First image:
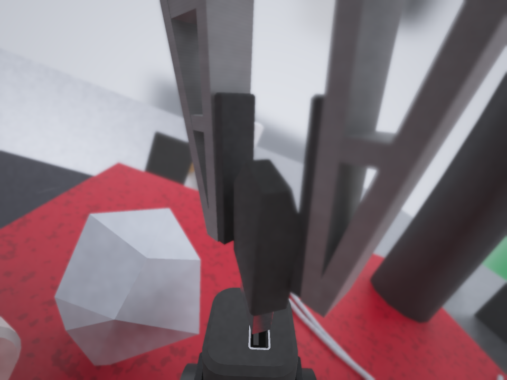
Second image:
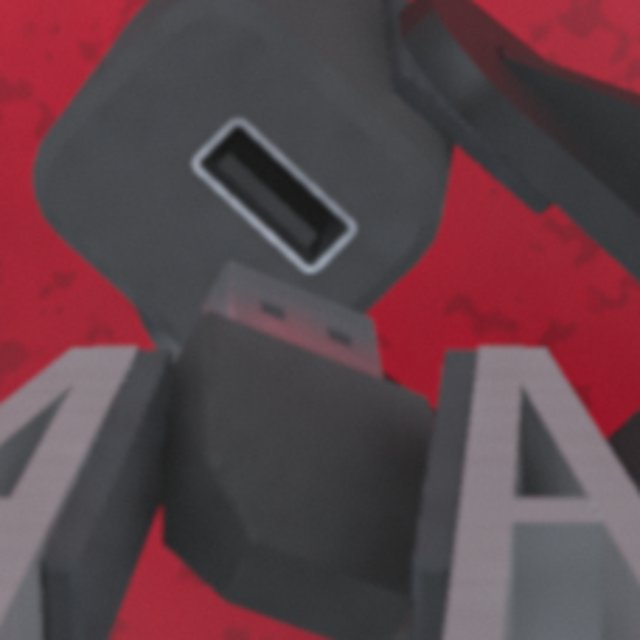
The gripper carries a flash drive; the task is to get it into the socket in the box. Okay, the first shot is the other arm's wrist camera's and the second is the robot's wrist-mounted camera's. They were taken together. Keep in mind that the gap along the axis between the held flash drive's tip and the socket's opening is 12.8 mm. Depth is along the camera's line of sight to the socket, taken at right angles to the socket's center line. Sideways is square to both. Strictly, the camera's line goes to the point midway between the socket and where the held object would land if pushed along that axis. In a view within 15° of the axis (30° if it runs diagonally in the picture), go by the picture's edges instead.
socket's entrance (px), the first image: [259, 326]
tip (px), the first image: [254, 307]
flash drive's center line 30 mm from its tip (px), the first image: [263, 209]
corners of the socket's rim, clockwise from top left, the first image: [251, 308], [267, 309], [268, 348], [250, 347]
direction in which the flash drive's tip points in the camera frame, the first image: [-0.05, 0.84, 0.54]
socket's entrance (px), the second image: [274, 195]
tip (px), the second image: [288, 313]
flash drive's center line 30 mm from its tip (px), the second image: [310, 536]
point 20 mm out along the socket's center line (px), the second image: [239, 284]
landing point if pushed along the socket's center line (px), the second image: [307, 255]
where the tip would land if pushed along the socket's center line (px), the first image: [252, 344]
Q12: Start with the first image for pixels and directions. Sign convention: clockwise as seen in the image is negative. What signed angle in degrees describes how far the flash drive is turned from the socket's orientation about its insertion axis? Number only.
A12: 17
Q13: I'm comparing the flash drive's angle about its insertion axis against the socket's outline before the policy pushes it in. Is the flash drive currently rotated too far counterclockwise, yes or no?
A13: Yes.
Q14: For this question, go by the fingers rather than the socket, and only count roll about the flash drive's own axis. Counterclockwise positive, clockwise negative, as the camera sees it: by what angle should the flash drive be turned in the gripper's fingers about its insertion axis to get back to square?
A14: 29°
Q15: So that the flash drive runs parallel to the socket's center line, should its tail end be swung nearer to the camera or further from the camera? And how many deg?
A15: further, 11°
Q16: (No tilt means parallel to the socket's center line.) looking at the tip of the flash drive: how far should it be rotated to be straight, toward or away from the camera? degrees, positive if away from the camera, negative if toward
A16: -11°
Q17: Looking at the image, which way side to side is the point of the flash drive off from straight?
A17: Left
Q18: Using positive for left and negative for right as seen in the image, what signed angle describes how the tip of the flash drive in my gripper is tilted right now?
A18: 2°
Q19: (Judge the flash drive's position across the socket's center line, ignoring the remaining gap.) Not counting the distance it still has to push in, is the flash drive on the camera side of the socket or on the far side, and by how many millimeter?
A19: On the camera side, 5 mm.
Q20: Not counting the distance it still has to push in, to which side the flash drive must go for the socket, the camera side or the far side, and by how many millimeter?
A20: To the far side, 5 mm.
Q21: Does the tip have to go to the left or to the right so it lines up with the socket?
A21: right
